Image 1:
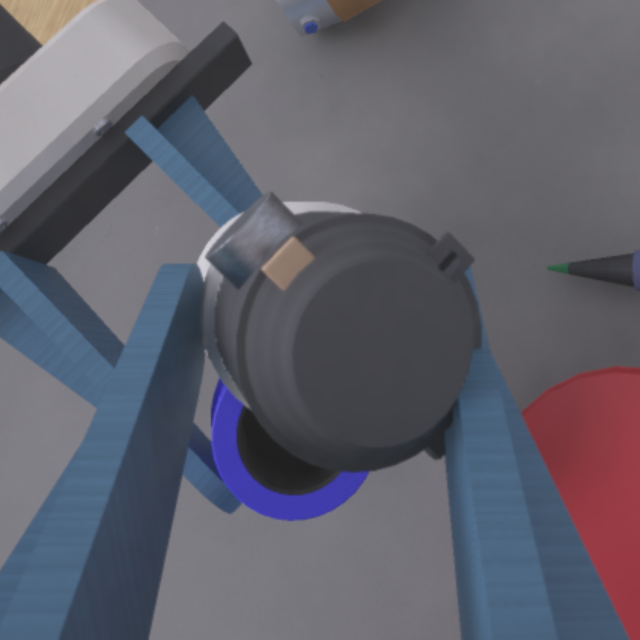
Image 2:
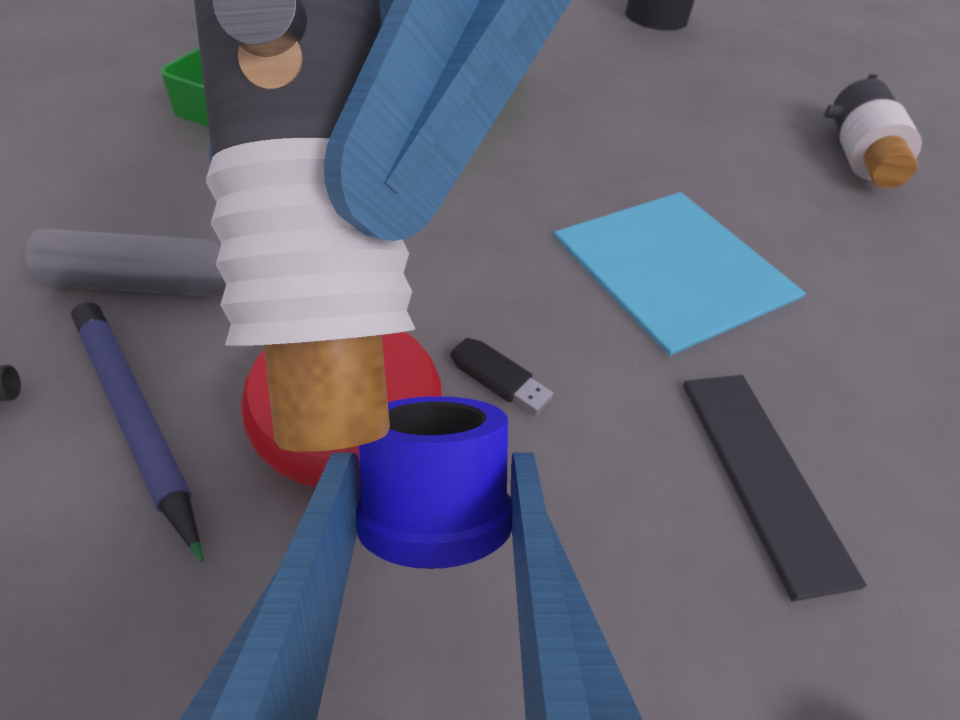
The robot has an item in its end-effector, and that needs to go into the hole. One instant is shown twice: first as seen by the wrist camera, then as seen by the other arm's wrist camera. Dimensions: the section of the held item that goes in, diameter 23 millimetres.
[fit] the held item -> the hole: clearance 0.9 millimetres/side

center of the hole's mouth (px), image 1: (296, 432)
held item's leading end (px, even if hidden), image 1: (268, 285)
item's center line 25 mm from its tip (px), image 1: (287, 297)
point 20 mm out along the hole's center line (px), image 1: (299, 453)
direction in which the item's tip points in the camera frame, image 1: [-0.26, 0.10, 0.96]
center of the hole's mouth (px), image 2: (433, 417)
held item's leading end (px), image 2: (333, 437)
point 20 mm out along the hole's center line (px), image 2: (432, 338)
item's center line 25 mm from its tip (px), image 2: (321, 315)
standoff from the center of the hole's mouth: 4.6 mm
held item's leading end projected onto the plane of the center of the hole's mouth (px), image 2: (335, 458)
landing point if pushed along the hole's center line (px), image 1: (268, 284)
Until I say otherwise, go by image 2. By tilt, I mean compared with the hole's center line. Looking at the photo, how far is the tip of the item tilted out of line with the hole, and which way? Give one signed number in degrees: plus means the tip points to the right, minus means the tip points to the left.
3°
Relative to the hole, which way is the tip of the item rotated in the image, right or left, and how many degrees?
Right, 3 degrees
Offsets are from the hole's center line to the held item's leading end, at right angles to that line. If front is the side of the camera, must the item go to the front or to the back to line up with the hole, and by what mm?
To the back, 24.2 mm.
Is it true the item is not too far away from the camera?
Yes
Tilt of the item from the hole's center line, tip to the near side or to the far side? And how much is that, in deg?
near side, 8°
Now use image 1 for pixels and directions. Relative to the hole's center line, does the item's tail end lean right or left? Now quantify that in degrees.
right, 8°
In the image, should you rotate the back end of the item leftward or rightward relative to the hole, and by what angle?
Leftward, 8°
